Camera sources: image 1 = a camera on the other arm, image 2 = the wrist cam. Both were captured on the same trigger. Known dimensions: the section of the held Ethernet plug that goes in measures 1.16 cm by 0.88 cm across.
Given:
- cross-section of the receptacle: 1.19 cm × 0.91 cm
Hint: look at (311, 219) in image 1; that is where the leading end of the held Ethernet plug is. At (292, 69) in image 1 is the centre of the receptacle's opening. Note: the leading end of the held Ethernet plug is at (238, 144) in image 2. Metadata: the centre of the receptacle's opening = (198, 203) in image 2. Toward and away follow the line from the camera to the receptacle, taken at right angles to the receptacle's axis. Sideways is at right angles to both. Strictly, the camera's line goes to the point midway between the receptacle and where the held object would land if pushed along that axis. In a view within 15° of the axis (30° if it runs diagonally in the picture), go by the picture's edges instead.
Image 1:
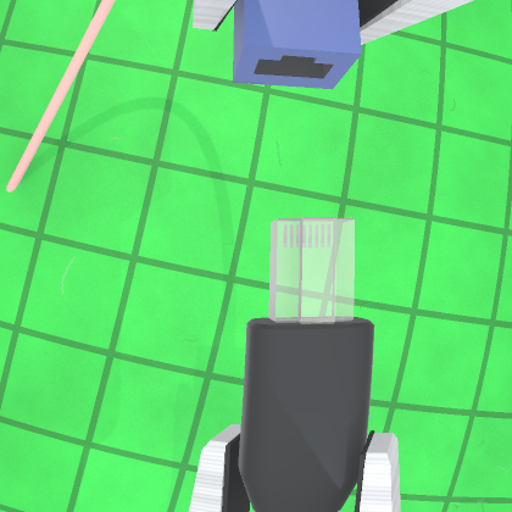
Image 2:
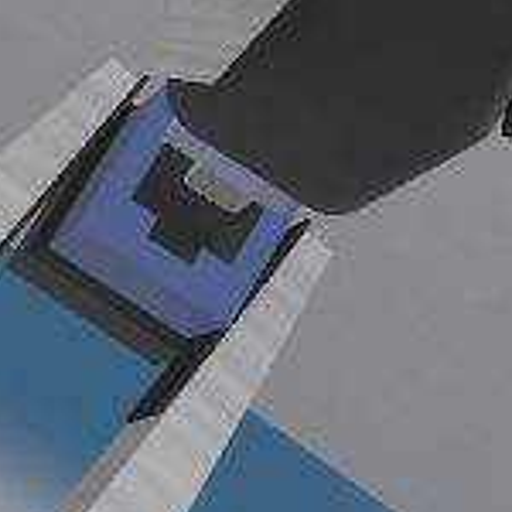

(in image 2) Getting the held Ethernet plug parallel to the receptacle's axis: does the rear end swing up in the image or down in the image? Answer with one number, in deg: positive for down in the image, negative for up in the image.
3
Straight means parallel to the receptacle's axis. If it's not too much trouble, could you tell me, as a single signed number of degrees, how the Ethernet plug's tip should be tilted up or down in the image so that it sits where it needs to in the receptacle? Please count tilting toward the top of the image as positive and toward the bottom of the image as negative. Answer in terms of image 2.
+3°
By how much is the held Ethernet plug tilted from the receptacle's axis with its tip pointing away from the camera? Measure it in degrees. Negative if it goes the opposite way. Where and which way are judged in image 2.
0
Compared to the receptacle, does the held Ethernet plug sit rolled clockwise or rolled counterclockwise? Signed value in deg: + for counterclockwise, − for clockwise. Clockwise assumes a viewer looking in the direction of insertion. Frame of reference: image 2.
1
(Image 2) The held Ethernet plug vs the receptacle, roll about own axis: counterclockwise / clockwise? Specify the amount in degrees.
1° counterclockwise
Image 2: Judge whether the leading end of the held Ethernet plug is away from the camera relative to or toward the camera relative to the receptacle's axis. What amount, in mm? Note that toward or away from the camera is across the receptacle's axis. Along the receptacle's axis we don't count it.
1.9 mm toward
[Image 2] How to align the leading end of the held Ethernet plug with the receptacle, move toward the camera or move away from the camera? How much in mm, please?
1.9 mm away
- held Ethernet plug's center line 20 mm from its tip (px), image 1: (308, 353)
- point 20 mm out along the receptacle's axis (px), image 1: (290, 195)
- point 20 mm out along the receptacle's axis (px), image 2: (260, 169)
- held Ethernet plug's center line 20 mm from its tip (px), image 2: (308, 83)
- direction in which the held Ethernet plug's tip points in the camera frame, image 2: [-0.04, 0.11, 0.99]
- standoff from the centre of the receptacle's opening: 23.5 mm
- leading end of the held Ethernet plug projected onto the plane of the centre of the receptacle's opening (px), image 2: (168, 188)
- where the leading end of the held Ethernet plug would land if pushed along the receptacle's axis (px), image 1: (313, 69)
